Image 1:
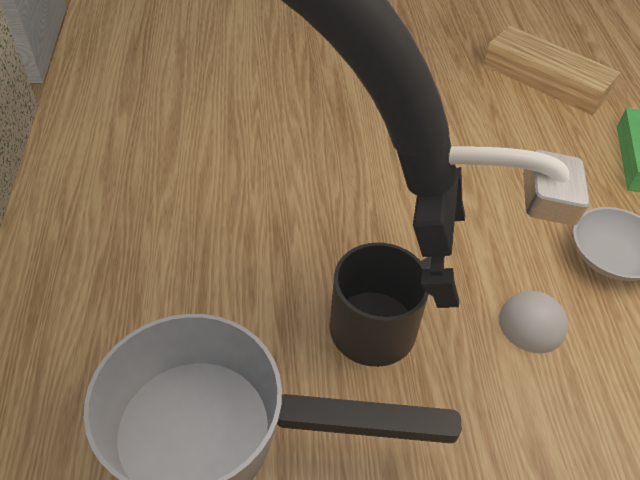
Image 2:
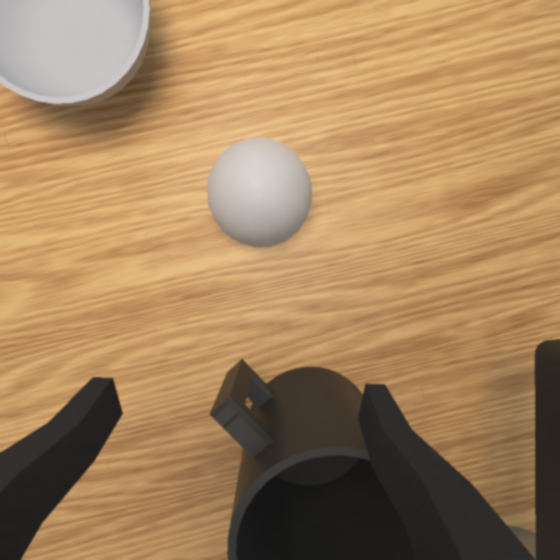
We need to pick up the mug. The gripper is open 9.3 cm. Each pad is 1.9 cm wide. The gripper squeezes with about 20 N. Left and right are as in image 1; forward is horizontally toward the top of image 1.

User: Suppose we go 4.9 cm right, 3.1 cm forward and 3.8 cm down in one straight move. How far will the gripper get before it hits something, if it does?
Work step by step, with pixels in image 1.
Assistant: Path of the gripper's tip: [451, 259] to [490, 259]
Height above the table: 7.6 cm to 3.8 cm
Nothing is in the way.
Answer: All the way
